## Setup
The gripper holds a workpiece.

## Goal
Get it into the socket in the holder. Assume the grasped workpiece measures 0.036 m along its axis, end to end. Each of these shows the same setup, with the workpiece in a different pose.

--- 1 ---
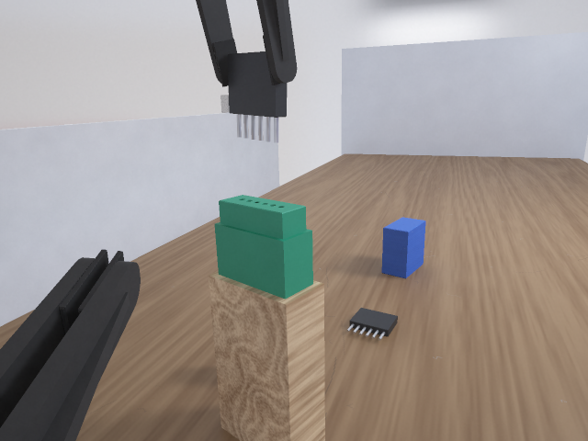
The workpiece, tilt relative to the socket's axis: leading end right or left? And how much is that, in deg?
left, 2 degrees
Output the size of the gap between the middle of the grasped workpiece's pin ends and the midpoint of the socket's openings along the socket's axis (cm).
2.89 cm

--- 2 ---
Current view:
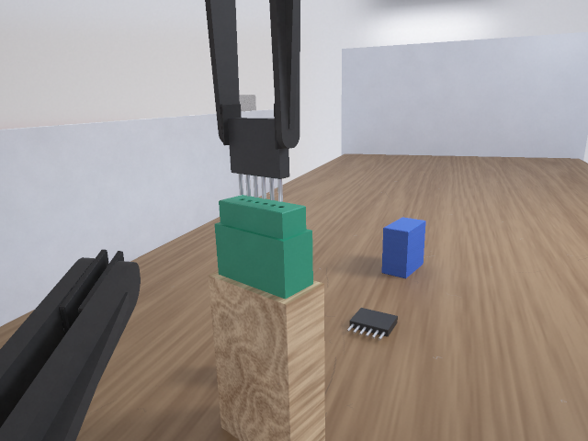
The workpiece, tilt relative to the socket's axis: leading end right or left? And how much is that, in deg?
0 degrees
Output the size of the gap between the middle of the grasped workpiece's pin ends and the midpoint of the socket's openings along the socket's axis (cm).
0.25 cm

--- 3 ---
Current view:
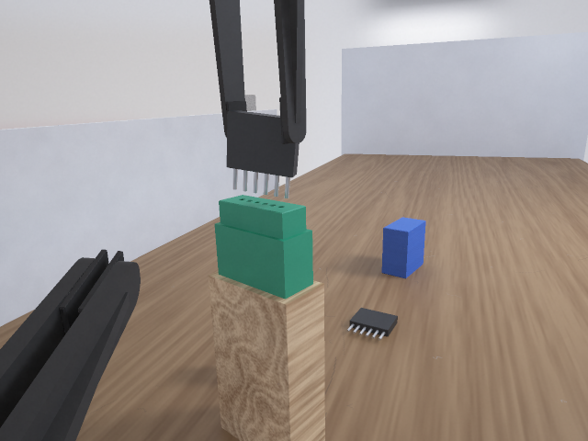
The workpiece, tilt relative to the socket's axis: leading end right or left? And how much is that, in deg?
left, 5 degrees
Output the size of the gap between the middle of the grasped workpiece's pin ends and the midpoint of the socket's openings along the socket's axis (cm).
0.45 cm

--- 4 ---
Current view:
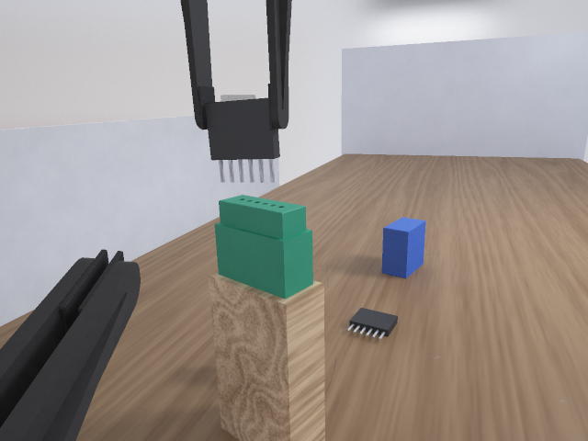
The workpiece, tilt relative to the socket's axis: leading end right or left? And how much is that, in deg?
right, 2 degrees
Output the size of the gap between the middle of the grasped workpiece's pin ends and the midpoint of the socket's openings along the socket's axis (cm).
1.02 cm

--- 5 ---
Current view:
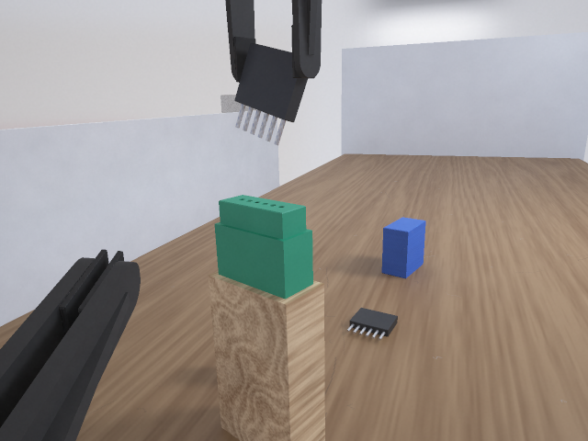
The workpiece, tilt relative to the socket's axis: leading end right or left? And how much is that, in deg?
left, 19 degrees
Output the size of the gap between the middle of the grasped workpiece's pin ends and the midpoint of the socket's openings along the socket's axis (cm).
3.11 cm

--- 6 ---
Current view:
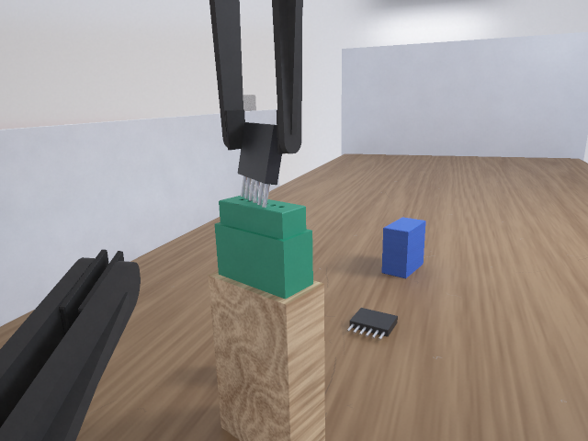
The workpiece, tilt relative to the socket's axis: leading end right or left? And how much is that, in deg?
left, 11 degrees
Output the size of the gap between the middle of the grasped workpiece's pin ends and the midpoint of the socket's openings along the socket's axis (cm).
0.04 cm

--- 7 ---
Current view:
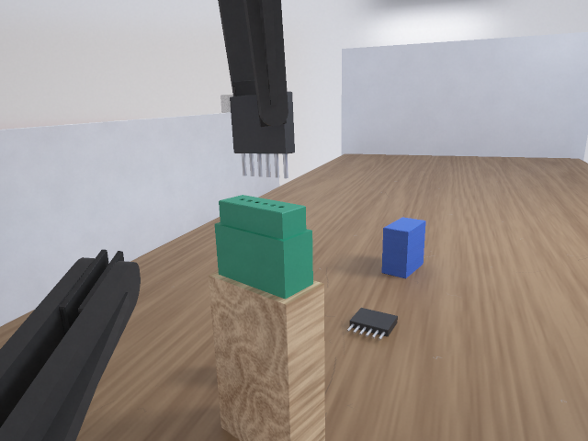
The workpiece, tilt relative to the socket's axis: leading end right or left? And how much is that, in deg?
right, 1 degree
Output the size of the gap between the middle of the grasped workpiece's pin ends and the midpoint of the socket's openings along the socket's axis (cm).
1.25 cm

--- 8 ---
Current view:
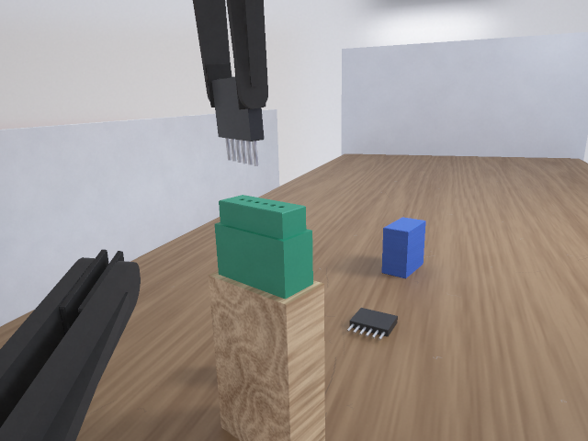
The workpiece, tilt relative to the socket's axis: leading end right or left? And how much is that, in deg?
right, 2 degrees
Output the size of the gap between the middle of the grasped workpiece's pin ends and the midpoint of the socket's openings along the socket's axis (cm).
1.95 cm
